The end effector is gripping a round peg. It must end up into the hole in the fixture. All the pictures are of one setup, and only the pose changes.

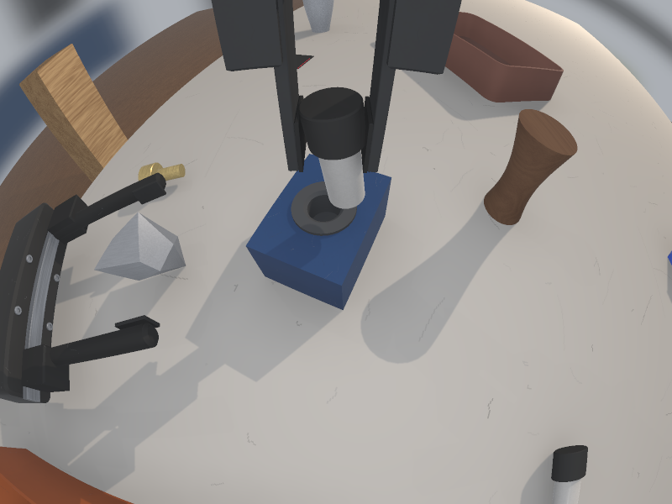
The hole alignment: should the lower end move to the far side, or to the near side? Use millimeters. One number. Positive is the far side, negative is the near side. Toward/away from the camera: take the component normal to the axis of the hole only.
4
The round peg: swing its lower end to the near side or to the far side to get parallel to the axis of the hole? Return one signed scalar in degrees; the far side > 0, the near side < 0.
0.4
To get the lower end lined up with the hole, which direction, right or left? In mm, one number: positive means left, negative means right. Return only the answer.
10
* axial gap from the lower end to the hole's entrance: 12 mm

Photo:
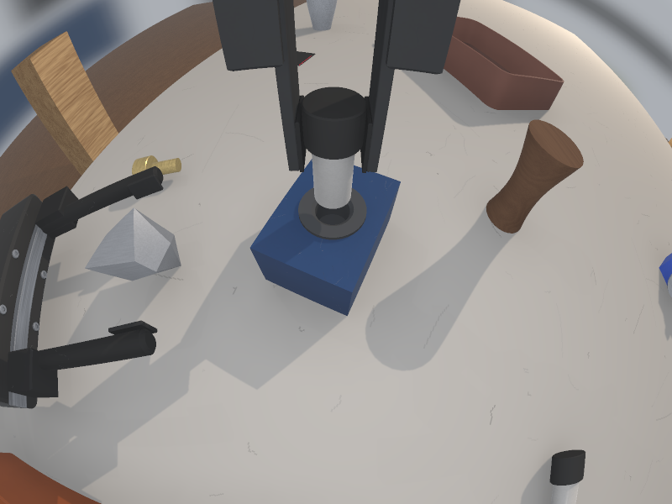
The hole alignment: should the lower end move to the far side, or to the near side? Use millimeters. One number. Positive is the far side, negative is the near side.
0
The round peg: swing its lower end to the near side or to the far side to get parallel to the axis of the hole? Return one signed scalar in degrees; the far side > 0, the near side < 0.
0.0
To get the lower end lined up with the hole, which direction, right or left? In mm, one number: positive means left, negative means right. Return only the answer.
0
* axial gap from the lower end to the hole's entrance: 9 mm

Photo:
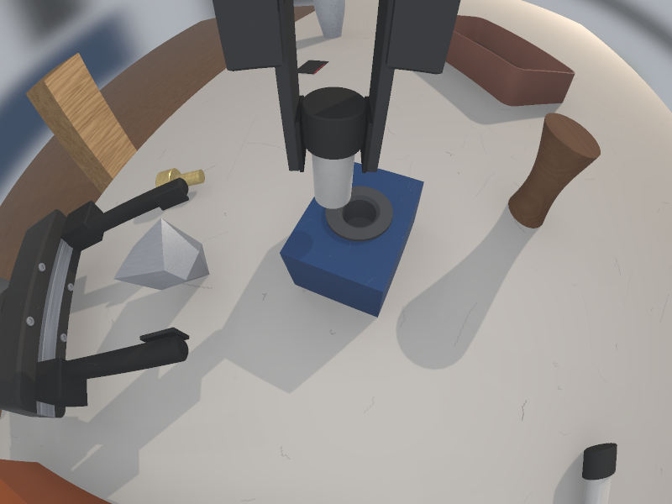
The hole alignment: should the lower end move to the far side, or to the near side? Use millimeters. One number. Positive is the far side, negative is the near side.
0
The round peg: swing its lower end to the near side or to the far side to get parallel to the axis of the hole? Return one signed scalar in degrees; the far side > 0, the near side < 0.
-1.7
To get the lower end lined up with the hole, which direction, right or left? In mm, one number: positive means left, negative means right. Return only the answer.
-10
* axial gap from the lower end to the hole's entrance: 12 mm

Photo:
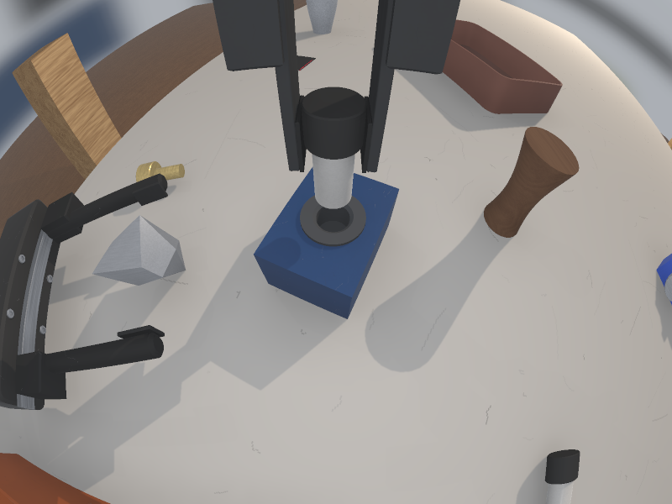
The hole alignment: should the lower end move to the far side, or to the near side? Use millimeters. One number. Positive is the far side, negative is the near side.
0
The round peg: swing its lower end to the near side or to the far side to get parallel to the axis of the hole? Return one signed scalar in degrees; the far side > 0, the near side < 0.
0.1
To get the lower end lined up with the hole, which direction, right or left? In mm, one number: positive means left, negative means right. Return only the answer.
0
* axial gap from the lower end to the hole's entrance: 14 mm

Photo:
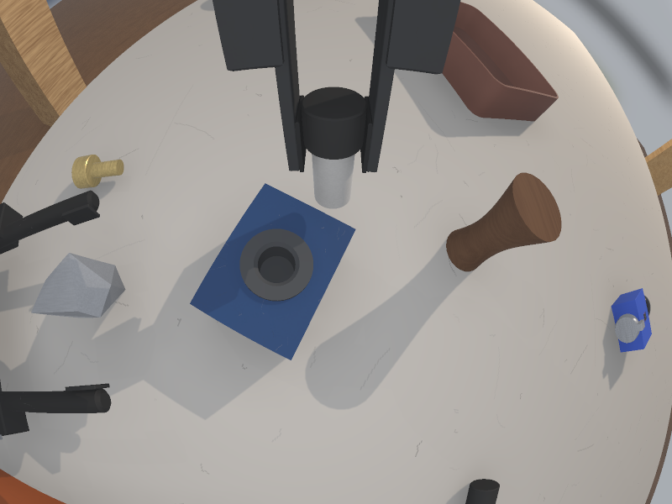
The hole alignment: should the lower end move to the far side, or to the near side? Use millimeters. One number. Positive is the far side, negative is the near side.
-30
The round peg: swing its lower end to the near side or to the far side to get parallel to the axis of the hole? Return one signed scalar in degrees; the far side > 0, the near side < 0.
8.6
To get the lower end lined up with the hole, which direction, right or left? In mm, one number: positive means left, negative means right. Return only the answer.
16
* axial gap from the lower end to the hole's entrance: 10 mm

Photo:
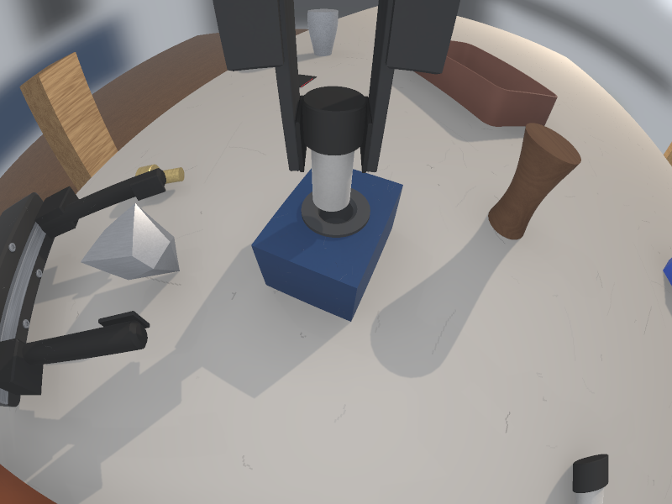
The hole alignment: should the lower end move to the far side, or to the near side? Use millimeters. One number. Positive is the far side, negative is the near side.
3
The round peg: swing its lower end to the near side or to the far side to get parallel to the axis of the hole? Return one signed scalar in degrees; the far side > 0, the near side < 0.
-0.8
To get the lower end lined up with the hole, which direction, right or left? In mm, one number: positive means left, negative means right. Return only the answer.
-2
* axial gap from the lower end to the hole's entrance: 8 mm

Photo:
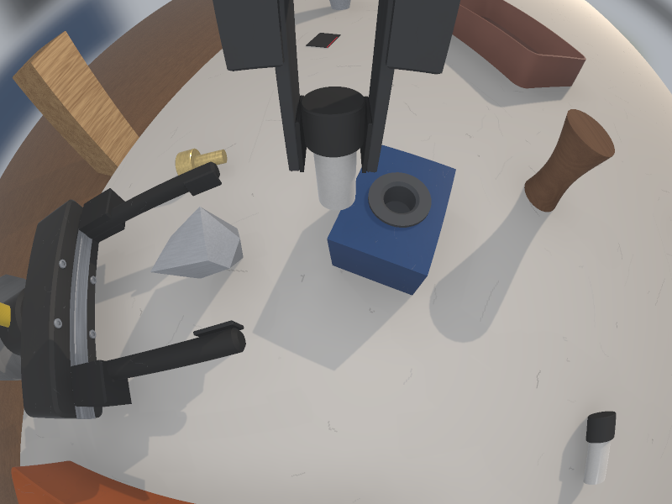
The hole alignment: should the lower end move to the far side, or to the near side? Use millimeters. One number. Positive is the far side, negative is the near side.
11
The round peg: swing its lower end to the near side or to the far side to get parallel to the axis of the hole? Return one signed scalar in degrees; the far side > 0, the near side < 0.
9.0
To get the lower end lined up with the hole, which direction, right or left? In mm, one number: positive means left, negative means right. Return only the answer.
-26
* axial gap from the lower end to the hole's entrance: 14 mm

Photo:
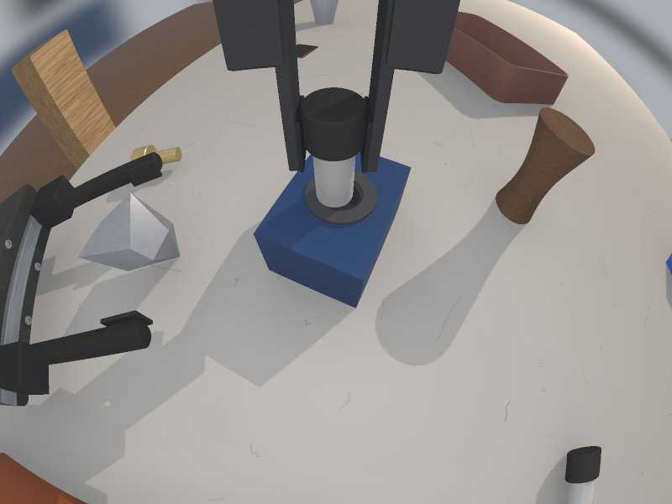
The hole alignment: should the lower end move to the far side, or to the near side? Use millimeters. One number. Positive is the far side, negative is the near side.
0
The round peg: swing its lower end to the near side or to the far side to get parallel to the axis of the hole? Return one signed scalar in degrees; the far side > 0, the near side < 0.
-2.5
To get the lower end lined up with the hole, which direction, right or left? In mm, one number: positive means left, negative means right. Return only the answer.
-3
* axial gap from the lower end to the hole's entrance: 1 mm
